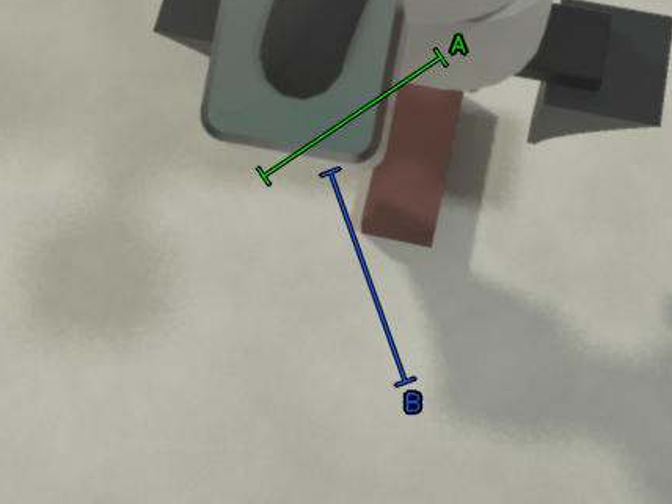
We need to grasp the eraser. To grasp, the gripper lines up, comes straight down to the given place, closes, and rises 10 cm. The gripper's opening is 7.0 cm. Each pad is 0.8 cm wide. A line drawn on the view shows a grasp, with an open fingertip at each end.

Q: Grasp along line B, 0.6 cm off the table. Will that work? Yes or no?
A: No
